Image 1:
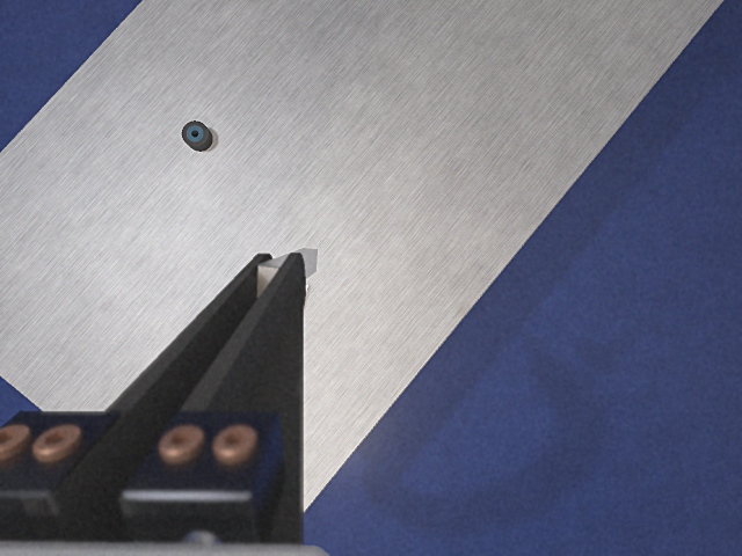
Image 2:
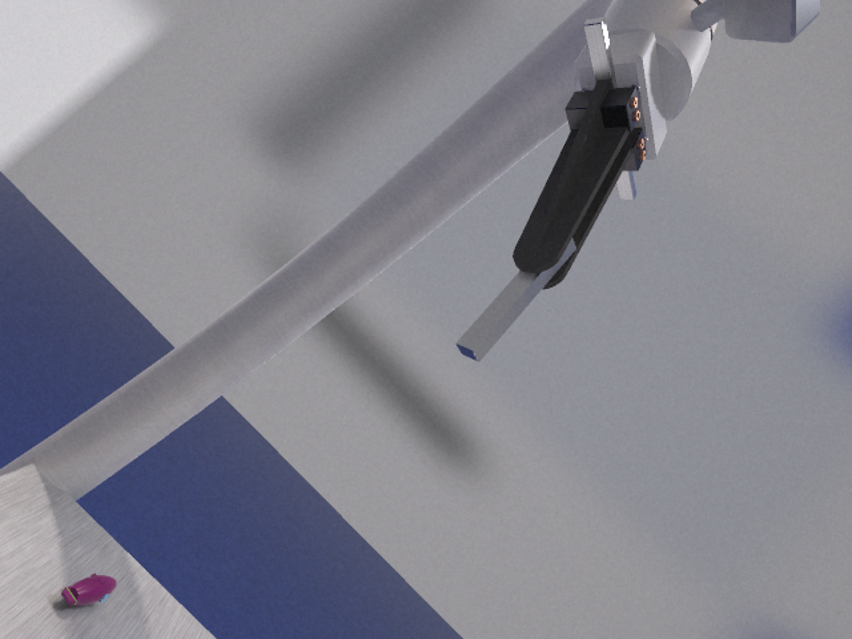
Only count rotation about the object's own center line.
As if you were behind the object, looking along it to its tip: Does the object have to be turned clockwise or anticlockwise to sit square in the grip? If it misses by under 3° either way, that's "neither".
Anticlockwise
